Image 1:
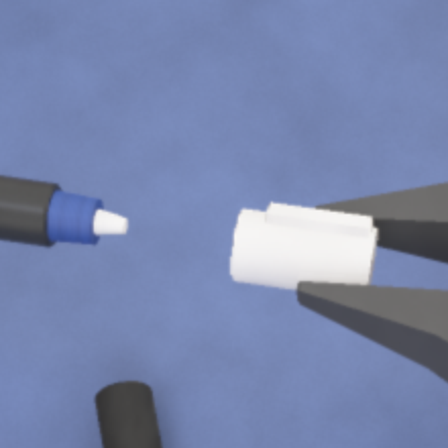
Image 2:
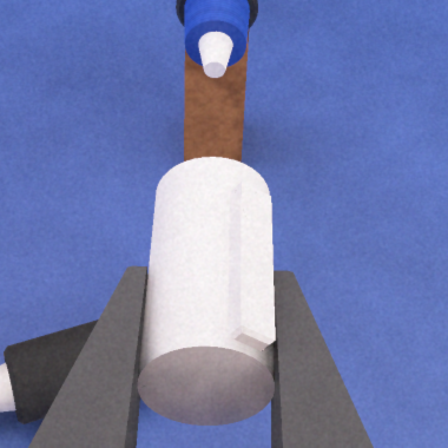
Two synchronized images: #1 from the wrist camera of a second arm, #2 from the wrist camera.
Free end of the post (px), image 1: (125, 226)
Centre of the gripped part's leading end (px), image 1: (238, 245)
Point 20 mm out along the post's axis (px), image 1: (214, 239)
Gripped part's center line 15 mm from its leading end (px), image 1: (305, 254)
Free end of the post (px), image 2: (214, 69)
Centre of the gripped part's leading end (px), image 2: (212, 196)
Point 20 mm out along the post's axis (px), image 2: (211, 160)
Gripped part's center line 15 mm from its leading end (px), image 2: (209, 283)
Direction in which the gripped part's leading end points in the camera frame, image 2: [0.00, -0.60, 0.80]
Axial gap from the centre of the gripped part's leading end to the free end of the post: 25.0 mm
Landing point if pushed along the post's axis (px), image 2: (217, 79)
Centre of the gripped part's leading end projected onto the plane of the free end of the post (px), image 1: (127, 228)

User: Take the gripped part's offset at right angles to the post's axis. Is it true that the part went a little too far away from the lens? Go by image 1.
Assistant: Yes

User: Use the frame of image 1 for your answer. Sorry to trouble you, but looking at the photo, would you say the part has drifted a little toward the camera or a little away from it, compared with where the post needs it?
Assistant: away
